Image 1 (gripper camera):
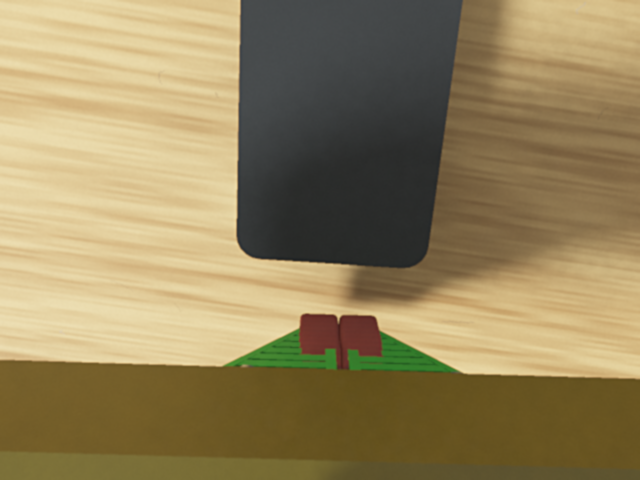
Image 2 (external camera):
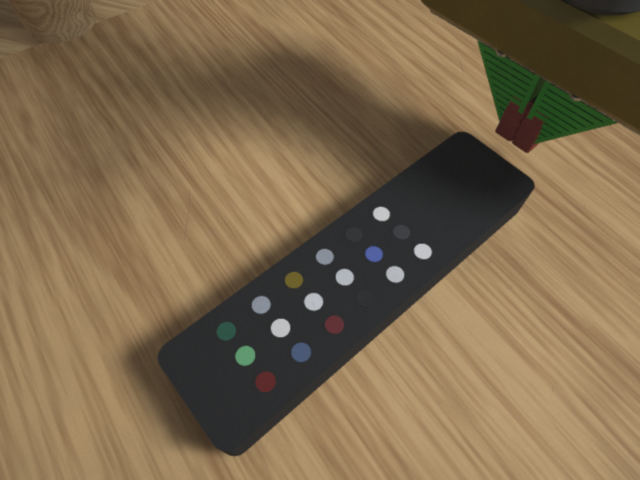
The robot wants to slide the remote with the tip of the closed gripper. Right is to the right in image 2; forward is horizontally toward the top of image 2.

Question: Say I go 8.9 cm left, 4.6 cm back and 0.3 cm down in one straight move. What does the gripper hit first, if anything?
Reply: The remote
